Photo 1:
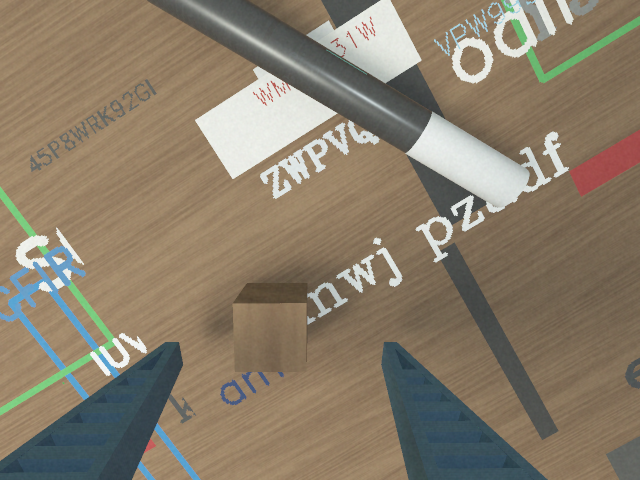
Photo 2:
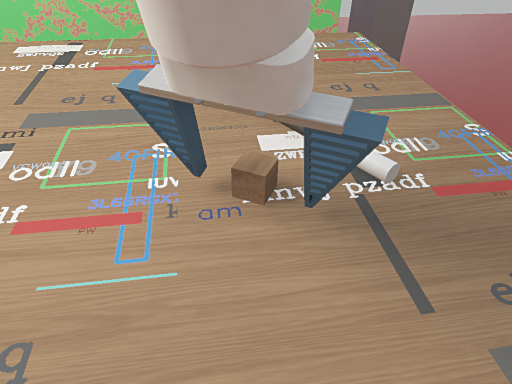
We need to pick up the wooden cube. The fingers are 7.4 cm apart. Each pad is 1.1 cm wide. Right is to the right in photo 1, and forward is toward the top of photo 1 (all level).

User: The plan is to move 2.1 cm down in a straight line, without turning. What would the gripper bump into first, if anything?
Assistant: The table
